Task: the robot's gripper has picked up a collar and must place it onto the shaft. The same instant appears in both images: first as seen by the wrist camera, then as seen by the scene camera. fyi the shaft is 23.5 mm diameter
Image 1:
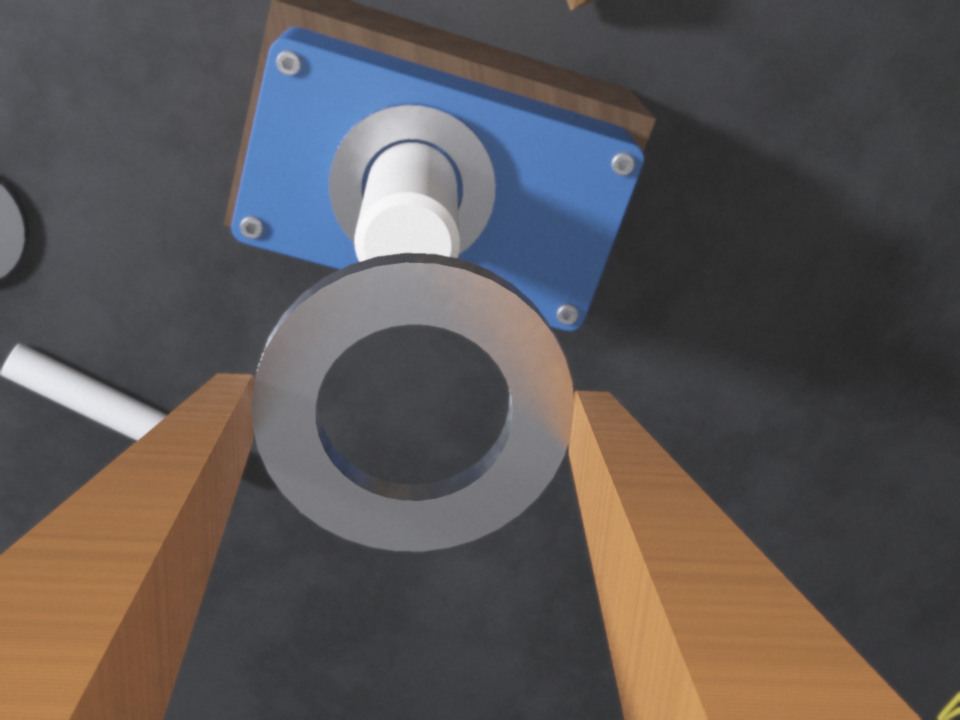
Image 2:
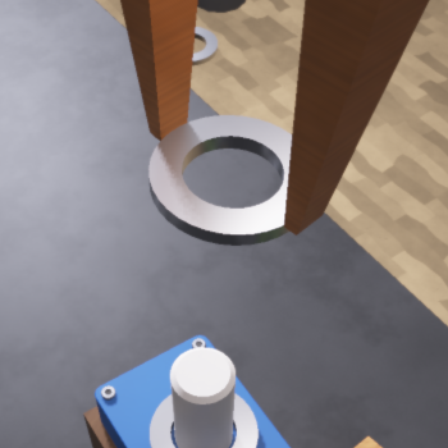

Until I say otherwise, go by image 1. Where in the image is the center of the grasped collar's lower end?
(414, 401)
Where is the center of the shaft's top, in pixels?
(407, 246)
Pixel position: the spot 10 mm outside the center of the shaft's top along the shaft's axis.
(405, 261)
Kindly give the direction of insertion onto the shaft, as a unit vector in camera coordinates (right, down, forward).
[-0.04, -0.42, 0.91]
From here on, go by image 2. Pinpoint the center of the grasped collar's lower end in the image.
(231, 183)
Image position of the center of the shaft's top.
(203, 372)
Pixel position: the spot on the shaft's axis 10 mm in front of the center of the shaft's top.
(202, 357)
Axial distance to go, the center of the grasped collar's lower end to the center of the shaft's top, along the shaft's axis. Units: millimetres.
90.4 mm
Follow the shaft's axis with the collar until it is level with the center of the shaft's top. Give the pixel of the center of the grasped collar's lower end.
(225, 363)
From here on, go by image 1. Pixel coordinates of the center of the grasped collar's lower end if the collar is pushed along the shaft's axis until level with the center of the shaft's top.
(423, 211)
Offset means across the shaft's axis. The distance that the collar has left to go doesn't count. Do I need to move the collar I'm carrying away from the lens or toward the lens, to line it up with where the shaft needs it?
I need to move it away from the lens.
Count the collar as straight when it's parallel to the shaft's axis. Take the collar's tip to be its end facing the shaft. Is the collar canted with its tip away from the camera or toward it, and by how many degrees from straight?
Tip away from the camera, 2°
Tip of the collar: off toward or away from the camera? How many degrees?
Away, 2°
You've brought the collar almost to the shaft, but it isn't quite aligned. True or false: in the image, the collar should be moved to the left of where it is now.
True
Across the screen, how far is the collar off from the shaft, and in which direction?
3.1 mm to the right
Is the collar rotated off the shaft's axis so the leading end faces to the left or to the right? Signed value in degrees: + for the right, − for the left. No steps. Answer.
-2
